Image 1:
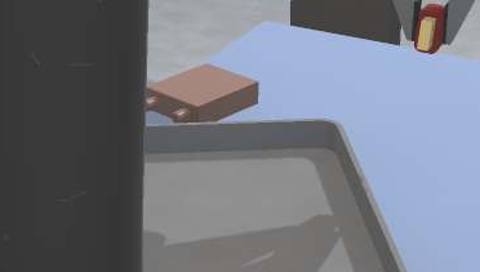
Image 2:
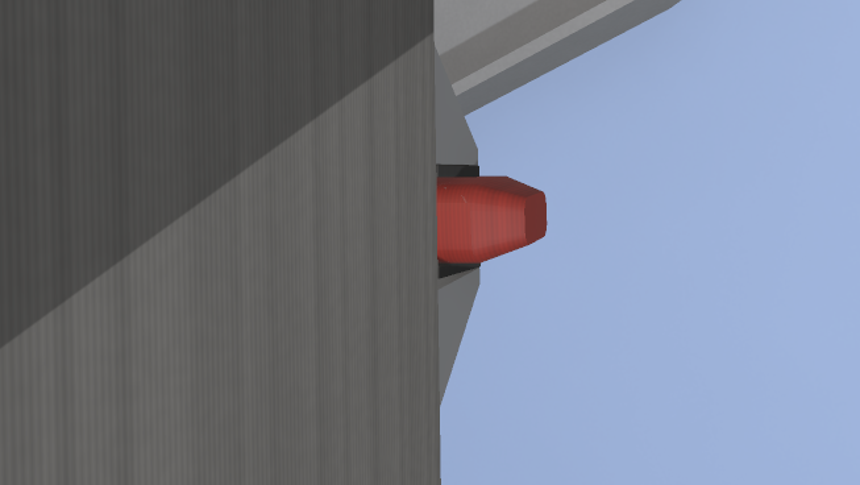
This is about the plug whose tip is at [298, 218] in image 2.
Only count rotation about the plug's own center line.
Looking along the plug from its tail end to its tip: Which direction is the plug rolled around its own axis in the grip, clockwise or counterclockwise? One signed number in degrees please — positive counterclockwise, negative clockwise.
4.4
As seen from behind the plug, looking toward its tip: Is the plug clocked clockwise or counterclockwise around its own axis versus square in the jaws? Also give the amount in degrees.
4.4° counterclockwise
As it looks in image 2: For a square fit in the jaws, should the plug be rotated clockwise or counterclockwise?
Clockwise
